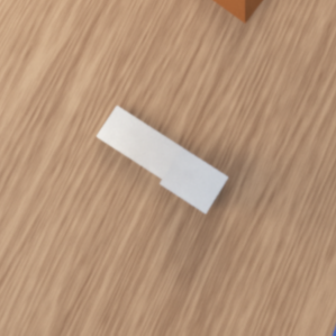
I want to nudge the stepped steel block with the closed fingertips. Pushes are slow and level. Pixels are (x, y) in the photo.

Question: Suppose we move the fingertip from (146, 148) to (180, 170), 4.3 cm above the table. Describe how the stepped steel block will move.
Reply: It slides along with almost no turn.
